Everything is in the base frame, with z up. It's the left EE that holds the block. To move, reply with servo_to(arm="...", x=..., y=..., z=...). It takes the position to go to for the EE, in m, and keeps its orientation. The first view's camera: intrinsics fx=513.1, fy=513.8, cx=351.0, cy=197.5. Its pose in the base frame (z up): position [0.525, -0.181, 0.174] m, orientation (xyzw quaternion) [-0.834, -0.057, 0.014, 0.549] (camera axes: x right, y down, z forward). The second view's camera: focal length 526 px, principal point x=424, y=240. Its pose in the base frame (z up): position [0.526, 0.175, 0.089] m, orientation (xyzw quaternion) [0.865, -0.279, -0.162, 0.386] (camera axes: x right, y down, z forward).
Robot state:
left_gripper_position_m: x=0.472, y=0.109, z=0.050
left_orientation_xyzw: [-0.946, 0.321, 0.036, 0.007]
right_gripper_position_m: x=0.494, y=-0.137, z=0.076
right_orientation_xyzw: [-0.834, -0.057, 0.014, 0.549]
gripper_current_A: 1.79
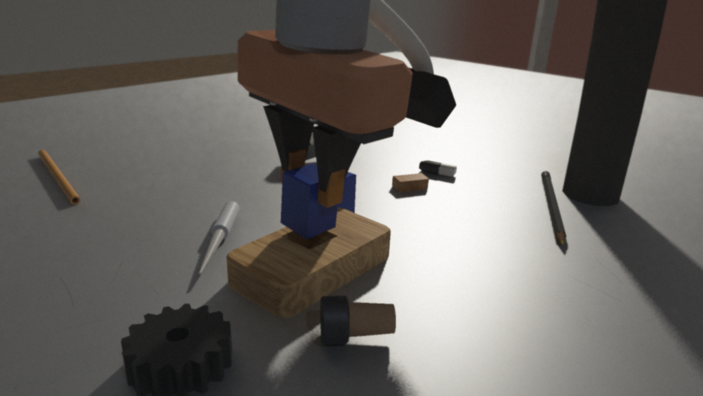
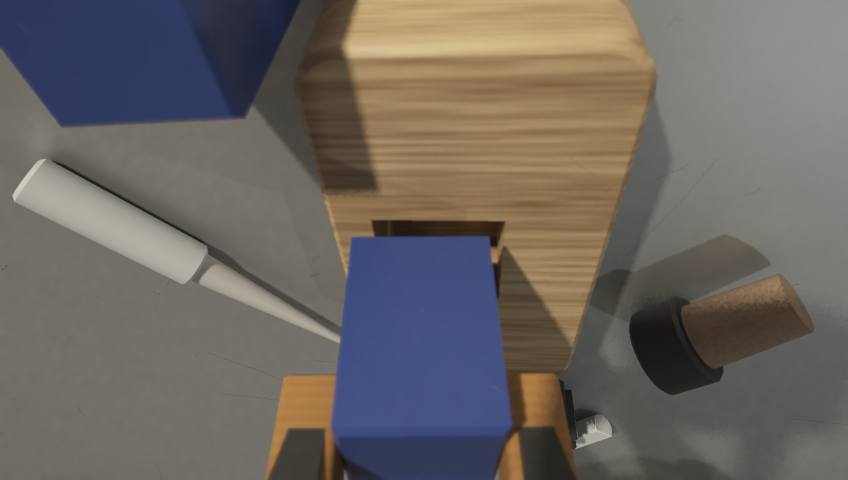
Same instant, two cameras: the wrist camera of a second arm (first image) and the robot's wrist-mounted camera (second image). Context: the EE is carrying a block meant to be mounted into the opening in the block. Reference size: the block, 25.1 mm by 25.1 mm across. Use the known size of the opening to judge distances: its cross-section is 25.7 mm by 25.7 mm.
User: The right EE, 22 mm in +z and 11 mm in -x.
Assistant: servo_to(arm="right", x=0.483, y=-0.137, z=0.098)
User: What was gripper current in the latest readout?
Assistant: 1.79 A
